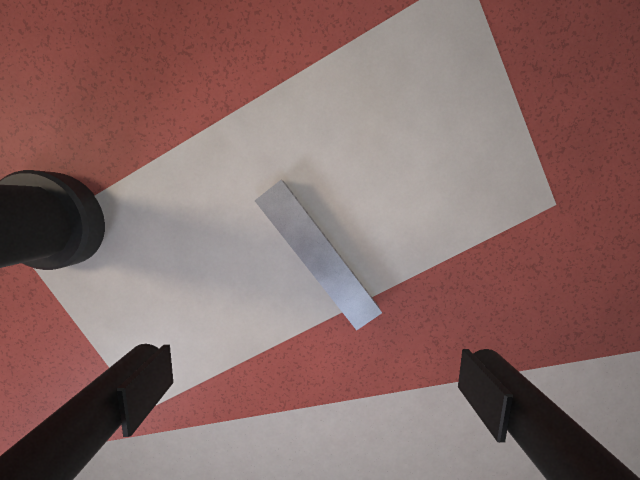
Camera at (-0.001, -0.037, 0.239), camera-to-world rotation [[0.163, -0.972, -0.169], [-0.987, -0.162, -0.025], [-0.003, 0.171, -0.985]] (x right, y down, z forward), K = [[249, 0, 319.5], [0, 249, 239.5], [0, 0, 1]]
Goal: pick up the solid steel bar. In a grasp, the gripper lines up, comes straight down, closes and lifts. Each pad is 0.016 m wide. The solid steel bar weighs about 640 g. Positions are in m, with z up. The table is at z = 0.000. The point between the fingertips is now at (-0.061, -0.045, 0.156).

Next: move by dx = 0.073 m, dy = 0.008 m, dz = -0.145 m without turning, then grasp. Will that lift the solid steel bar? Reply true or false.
false

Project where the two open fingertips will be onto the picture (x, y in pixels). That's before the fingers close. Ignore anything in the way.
(264, 182) and (382, 184)

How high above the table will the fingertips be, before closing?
0.011 m
